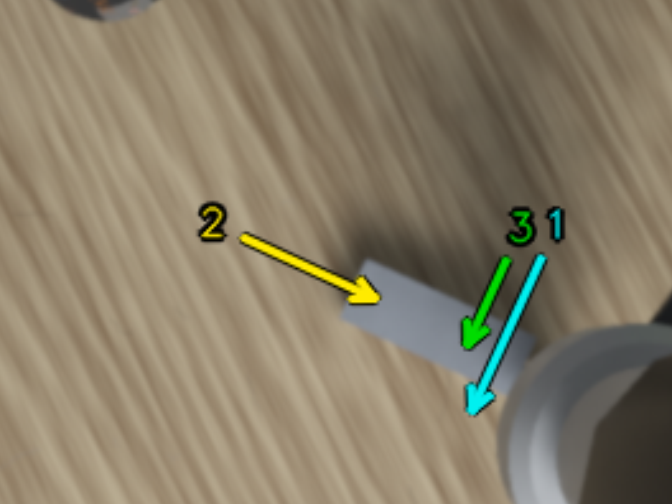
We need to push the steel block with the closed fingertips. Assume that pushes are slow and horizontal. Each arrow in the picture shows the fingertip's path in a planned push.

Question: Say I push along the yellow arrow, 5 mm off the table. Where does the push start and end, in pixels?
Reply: From [244, 238] to [374, 298]

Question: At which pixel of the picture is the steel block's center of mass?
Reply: [436, 328]

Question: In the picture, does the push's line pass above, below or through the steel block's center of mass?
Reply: Through it

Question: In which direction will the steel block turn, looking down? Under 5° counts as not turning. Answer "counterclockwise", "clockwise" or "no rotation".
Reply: no rotation
